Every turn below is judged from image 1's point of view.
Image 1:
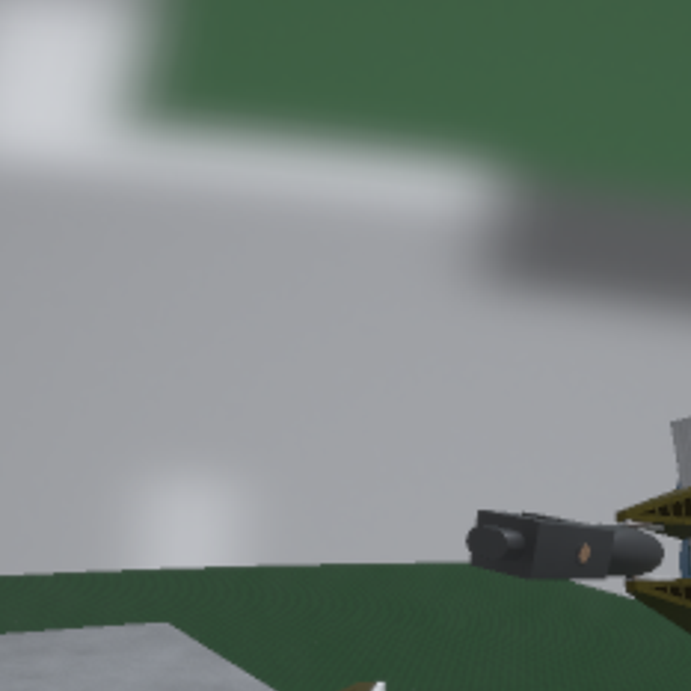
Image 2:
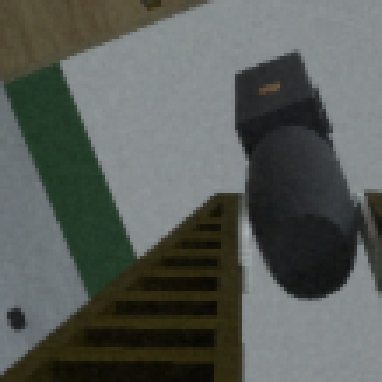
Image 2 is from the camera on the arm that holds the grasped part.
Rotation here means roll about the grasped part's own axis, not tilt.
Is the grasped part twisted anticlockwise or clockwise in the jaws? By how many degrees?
Clockwise, 21°
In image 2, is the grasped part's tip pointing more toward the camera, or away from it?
Away
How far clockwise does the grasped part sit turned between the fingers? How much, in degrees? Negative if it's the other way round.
21
